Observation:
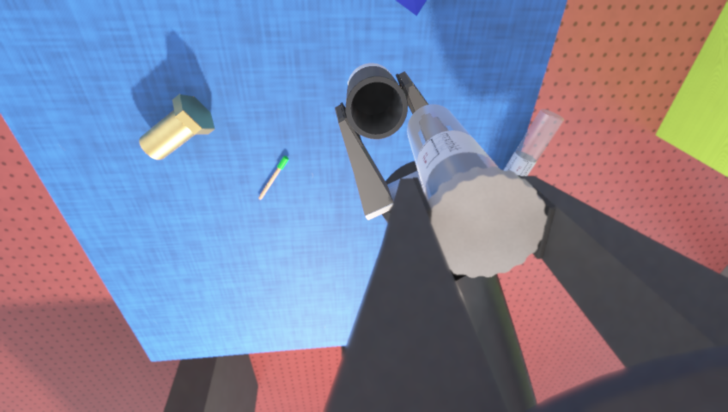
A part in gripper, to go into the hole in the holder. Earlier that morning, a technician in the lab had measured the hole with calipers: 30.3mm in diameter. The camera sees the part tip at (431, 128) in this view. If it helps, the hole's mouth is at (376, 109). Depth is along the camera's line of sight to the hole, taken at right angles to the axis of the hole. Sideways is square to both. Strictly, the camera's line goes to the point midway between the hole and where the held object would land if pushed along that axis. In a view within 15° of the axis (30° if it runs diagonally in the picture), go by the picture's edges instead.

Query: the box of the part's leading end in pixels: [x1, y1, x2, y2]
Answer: [409, 106, 453, 149]
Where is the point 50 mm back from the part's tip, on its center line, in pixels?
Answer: (446, 157)
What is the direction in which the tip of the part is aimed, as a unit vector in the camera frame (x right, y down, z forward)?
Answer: [0.03, -0.45, 0.89]
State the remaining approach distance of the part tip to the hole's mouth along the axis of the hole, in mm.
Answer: Hard to tell from nearly end-on: probably 5 to 28 mm. A look from the side would settle it.
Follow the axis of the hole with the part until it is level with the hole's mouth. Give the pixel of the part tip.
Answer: (428, 125)
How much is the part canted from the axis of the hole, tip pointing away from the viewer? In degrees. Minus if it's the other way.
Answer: 2
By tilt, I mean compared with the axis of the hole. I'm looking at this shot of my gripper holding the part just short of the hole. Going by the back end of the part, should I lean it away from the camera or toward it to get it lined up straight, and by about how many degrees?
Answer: Away from the camera, 2°
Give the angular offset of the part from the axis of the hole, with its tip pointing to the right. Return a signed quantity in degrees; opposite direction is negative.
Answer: 3
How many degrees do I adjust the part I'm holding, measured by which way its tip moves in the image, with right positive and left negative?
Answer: -3°
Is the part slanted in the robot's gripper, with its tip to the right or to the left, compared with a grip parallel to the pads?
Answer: Right
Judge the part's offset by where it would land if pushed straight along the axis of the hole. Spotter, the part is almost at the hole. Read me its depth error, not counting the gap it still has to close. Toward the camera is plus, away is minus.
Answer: -23.8 mm
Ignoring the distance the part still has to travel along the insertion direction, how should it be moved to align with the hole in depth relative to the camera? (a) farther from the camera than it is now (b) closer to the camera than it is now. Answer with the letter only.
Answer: b
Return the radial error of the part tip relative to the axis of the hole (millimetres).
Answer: 32.5 mm
